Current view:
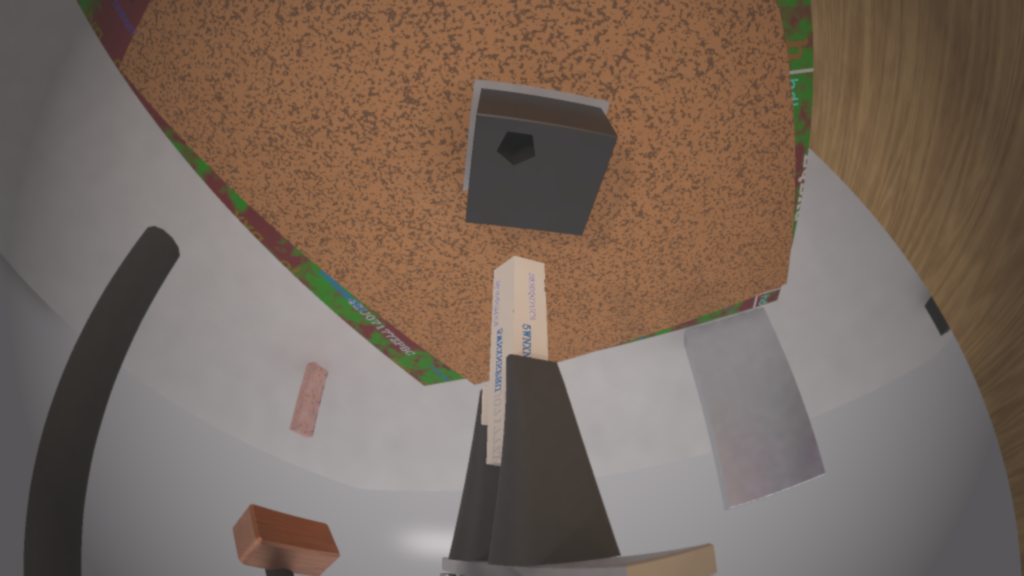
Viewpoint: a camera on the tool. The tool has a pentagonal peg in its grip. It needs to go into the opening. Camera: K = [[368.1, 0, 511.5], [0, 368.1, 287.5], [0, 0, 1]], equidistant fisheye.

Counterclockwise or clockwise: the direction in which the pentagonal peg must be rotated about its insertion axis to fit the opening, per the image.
counterclockwise

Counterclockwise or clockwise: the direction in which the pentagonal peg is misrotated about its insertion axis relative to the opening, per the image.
clockwise

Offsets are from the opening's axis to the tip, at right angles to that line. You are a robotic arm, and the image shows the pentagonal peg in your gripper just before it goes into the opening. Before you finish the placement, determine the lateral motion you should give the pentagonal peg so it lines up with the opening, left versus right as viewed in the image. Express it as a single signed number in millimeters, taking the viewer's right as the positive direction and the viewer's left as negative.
+1.2 mm

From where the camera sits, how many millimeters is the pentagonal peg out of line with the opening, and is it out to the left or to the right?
1.2 mm, to the left

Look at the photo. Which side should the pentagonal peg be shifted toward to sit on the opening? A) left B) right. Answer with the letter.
B

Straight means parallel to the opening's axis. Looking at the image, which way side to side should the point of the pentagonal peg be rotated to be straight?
Left

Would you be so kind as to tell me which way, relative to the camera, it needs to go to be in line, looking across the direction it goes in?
Toward the camera

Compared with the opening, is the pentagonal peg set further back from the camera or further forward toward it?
Further back

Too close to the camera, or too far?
Too far.

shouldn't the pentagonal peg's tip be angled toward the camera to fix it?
no
